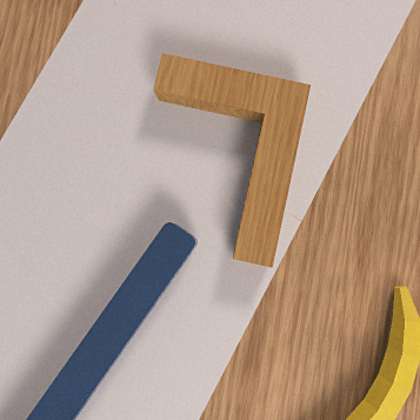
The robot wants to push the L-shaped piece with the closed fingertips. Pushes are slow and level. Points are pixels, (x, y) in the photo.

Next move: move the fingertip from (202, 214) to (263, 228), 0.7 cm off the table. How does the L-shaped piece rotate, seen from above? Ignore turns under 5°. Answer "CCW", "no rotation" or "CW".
CCW

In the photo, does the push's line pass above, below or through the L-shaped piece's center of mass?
Below it

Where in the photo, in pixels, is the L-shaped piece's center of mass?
(248, 140)

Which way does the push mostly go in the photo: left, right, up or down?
right
